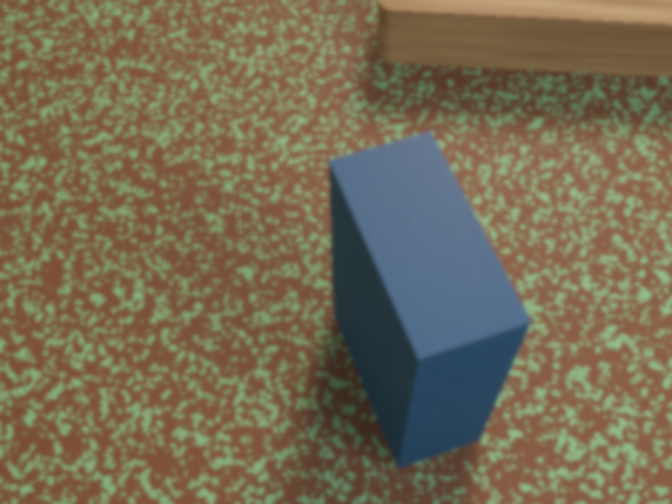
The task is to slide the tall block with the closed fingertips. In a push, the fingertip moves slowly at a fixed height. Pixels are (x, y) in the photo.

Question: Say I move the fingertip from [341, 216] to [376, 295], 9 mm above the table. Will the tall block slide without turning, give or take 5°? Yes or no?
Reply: Yes

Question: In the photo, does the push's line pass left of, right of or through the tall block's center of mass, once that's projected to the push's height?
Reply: Through it

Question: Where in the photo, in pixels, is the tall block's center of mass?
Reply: [412, 316]
